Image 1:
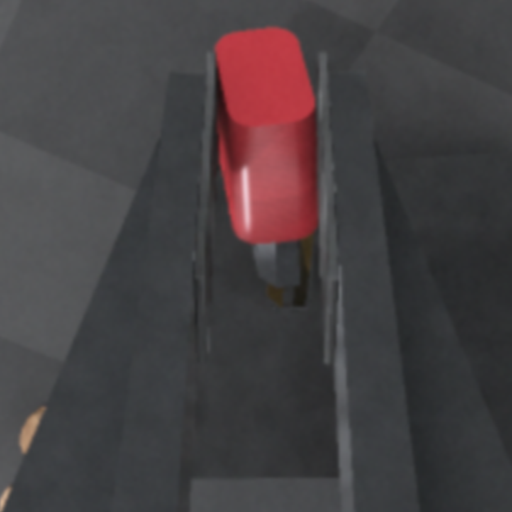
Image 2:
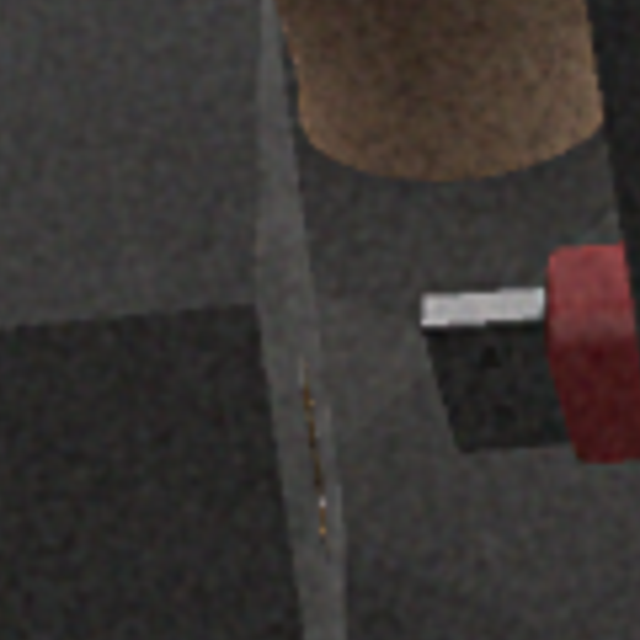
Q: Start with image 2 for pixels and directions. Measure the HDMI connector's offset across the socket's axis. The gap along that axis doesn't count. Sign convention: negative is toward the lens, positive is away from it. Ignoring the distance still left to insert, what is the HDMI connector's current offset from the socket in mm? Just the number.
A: -3.1
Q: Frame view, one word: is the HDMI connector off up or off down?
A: up
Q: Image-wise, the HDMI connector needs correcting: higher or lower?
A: Lower
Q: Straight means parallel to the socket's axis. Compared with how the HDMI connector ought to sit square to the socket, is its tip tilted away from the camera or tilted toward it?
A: Away from the camera
